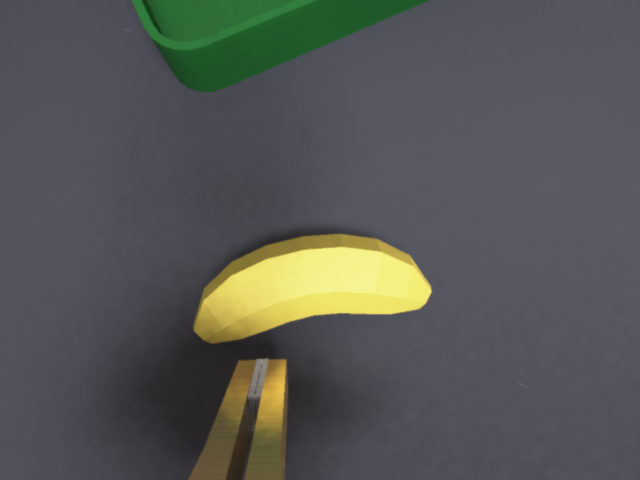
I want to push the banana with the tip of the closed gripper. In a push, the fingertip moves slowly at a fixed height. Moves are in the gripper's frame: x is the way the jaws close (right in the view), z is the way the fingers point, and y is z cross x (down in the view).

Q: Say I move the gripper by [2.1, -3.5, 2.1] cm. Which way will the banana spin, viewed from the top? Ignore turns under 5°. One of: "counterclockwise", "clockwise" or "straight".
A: clockwise

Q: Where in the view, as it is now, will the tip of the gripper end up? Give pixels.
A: [316, 265]
